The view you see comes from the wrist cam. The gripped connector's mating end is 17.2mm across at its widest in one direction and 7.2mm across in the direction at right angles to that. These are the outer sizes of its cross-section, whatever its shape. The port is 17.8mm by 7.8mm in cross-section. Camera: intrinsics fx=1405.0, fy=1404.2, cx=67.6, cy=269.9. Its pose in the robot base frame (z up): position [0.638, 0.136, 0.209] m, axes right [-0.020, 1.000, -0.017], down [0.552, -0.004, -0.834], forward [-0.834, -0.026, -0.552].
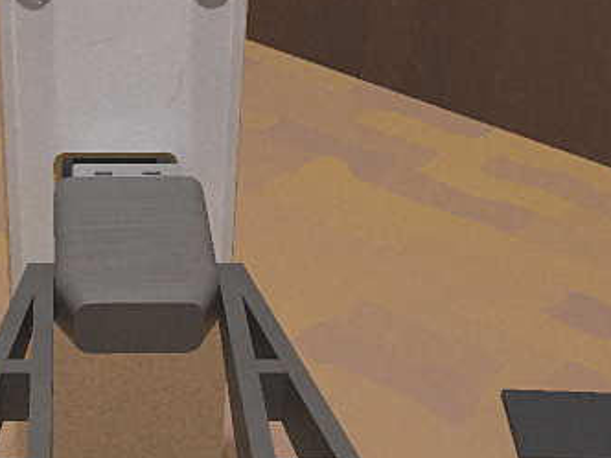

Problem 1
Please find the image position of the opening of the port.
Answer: [115, 179]
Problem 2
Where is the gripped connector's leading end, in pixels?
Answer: [125, 182]
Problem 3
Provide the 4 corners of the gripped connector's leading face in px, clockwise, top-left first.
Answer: [72, 163], [180, 162], [178, 201], [72, 201]
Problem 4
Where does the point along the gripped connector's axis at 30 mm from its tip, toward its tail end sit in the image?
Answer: [135, 290]
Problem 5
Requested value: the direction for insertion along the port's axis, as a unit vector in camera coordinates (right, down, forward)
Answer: [0.02, -0.55, 0.83]
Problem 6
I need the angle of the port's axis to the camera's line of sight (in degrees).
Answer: 30°
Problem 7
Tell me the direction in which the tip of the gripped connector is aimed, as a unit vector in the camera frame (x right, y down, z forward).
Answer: [-0.01, -0.56, 0.83]
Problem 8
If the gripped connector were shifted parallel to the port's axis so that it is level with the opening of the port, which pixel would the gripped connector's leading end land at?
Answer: [125, 174]
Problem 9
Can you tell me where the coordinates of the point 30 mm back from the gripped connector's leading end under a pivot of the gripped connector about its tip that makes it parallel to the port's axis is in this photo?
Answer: [129, 288]
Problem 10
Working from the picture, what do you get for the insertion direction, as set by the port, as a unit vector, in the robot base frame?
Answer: [-1.00, 0.00, 0.00]
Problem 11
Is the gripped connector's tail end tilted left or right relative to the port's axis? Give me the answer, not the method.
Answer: Right
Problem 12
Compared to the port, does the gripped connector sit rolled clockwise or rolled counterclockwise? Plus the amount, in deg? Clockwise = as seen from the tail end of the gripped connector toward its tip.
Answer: Clockwise, 1°
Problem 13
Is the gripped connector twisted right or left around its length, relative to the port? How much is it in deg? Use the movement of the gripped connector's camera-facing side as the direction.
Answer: Right, 1°
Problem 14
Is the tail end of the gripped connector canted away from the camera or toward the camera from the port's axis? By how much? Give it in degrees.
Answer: Away, 1°
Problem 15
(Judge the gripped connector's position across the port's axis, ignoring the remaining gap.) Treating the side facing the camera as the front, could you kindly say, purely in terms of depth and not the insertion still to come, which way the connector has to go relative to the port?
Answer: Toward the back
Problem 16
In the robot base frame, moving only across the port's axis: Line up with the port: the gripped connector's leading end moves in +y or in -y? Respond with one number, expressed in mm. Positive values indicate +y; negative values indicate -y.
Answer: -2
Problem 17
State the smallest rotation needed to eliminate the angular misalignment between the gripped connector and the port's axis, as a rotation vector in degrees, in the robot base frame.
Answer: [0, -1, -2]
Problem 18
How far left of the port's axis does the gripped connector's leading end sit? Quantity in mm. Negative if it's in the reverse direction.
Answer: -2
